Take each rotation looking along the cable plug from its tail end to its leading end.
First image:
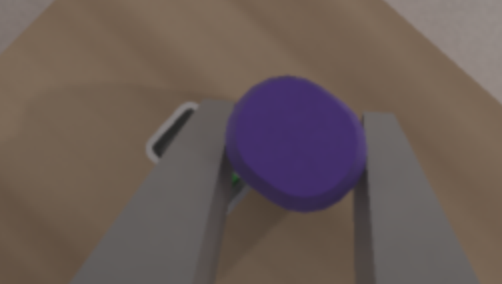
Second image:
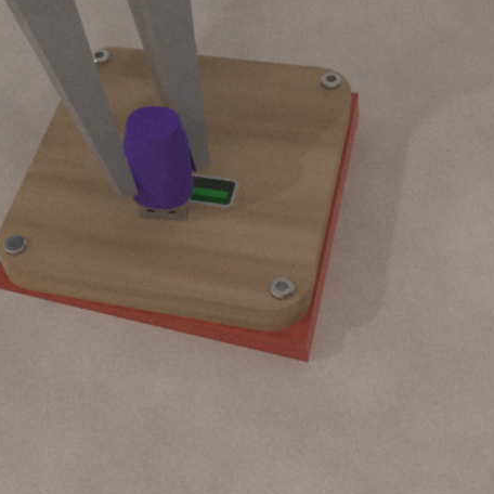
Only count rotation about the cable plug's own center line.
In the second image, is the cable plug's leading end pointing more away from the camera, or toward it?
away

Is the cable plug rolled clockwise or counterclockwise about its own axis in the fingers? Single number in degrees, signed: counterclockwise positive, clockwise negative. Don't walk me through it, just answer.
-32
